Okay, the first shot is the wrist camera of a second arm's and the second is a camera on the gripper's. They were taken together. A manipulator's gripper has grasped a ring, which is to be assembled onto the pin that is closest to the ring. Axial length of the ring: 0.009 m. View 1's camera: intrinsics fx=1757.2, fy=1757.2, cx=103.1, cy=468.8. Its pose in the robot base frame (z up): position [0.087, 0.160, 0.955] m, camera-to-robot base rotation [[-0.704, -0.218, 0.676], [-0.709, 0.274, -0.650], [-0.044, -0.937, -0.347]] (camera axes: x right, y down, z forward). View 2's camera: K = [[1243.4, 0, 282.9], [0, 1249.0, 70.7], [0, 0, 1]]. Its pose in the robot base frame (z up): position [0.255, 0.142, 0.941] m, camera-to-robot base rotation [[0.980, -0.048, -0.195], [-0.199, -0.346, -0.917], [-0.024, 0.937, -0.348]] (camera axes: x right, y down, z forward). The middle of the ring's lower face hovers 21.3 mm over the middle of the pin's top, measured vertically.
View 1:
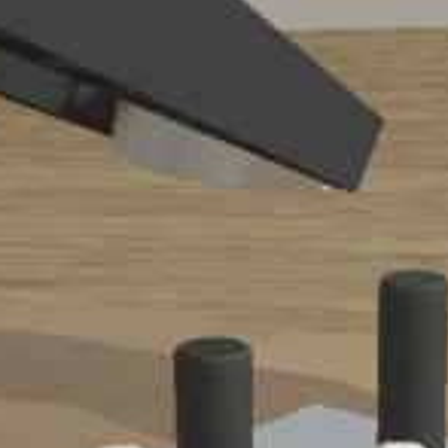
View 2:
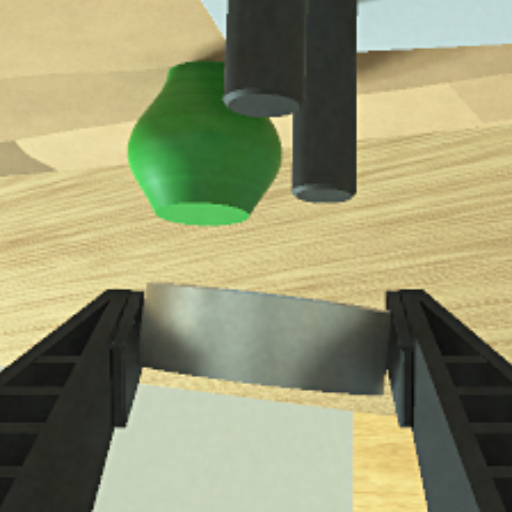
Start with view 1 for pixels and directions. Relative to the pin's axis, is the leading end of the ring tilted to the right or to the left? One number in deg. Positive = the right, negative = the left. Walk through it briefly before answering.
Leading end at (227, 165)
10 mm back along its center line: (241, 80)
If it were straight, that would be at (226, 79)
The difference has a component of 15.4 px to the right
At about 8.64 px/mm, that's 15.4 / 8.64 = 1.8 mm
Its rear end leans asin(1.8 / 10) = 10° that way, so its leading end points to the left
=> -10
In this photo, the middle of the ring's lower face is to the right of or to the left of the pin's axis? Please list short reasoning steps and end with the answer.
Leading end at (227, 165), pin at (212, 346)
Gap along the axis ≈ 21.3 mm
Pushed straight on, it lands at (231, 339)
Its miss has a component of 18.7 px to the right
Scale that way ≈ 8.26 px/mm
Offset = 18.7 / 8.26 = 2.3 mm
=> right
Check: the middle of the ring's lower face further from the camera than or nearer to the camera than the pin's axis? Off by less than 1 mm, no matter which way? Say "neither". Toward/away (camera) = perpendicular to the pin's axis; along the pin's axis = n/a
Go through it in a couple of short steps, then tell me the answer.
View 1: leading end at (227, 165), pin at (212, 346)
View 2: leading end at (269, 296), pin at (264, 106)
Let g be the gap along the axis, d the offset away from view 1's camera, and s the offset to the right in view 1
s ≈ 2.3 mm
In view 1 it looks 21.3 mm out along the axis: 0.96 g + 0.28 d = 21.3
In view 2 it looks 1.3 mm across the axis (right is positive): 0.82 d - 0.58 s = 1.3
Solving: g = 21.3 mm, d = 3.2 mm
=> further
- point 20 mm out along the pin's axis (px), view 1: (208, 182)
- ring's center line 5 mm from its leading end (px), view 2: (264, 341)
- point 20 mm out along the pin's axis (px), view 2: (258, 278)
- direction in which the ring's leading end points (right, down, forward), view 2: [0.12, -0.97, 0.20]
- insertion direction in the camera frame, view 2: [0.02, -0.94, 0.35]
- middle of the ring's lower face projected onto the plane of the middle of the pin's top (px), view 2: (274, 116)
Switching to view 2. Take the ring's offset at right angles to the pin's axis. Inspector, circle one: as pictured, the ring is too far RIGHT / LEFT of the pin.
Right
